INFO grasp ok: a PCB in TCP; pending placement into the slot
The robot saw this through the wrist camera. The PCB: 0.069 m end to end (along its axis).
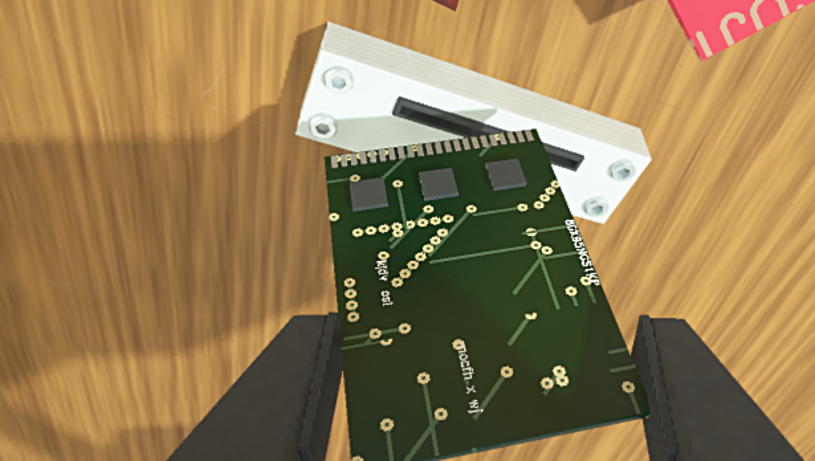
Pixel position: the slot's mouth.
(492, 138)
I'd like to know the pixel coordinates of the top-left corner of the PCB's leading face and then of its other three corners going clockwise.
(325, 155), (534, 127), (534, 133), (327, 161)
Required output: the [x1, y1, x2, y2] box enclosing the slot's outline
[398, 105, 578, 168]
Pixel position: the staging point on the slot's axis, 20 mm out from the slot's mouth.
(498, 193)
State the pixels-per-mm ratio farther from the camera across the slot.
3.3
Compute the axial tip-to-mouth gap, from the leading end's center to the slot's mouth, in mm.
15 mm
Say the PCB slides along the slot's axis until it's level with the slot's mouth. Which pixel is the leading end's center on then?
(432, 103)
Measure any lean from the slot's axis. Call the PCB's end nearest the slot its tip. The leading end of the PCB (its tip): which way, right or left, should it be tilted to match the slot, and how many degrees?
Right, 9°
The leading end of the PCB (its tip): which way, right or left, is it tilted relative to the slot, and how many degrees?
Left, 9°
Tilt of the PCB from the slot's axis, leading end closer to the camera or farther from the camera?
Closer
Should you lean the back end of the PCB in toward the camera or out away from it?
toward
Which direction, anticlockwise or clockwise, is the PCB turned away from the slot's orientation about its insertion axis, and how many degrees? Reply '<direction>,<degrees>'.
anticlockwise,23
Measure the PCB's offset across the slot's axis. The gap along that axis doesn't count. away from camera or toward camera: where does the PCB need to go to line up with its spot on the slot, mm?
away from camera, 11 mm
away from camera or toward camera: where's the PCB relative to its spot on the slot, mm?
toward camera, 11 mm
